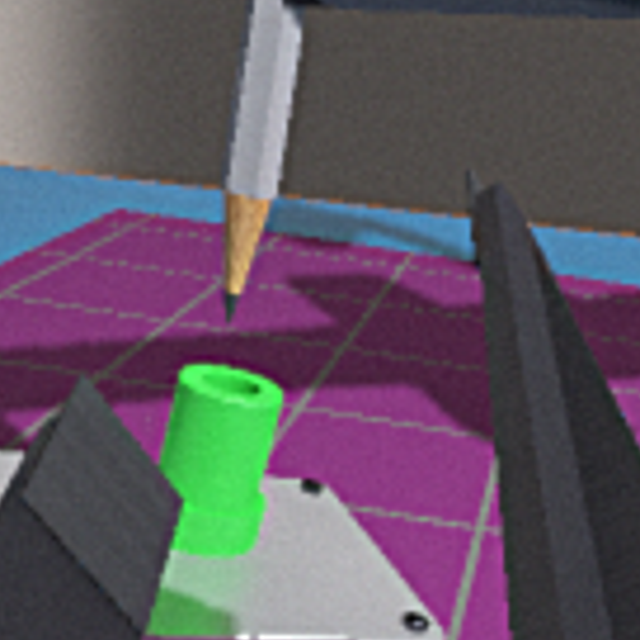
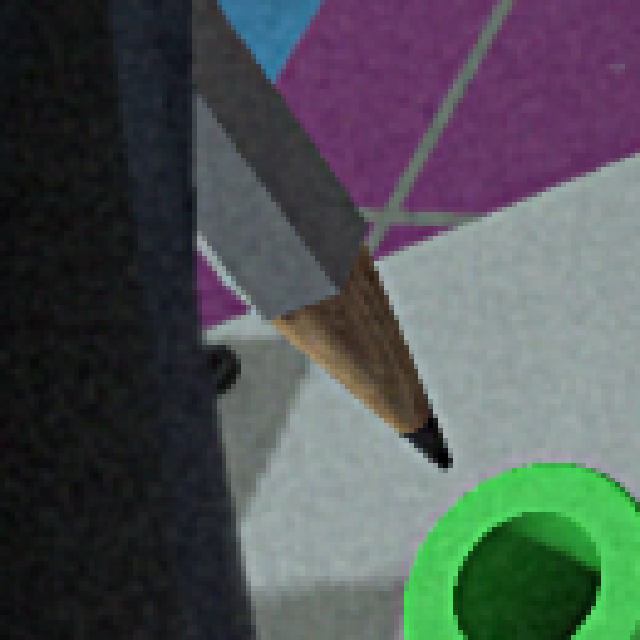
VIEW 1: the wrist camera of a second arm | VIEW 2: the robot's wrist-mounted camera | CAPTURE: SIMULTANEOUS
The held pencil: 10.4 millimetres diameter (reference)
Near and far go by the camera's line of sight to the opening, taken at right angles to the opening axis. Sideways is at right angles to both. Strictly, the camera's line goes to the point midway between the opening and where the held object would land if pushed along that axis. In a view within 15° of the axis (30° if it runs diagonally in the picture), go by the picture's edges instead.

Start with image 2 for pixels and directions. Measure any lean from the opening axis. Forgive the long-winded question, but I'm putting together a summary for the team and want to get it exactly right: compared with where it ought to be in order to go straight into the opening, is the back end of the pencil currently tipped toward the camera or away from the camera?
Away

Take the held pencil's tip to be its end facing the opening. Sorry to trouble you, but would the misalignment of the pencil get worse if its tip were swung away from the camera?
No

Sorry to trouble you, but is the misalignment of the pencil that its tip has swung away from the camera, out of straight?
No

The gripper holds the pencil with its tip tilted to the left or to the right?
The tip is tilted to the left.

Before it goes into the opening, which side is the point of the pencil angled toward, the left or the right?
It's angled toward the left.

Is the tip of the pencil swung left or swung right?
It's swung left.

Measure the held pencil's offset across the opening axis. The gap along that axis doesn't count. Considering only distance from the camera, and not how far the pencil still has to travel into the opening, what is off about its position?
It is too far from the camera

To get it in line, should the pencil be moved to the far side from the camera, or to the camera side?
To the camera side, 3.5 mm.

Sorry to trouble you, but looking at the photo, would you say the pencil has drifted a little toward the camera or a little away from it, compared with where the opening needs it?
away
